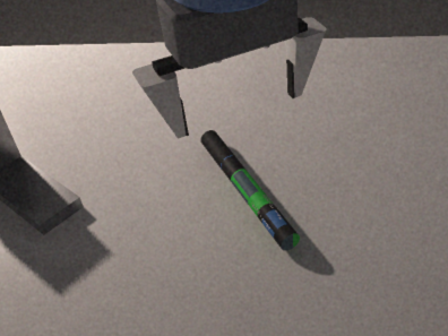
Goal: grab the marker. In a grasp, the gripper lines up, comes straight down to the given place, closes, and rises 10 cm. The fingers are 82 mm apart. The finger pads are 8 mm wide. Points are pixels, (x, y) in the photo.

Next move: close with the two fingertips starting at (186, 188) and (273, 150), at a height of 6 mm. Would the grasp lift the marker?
Yes
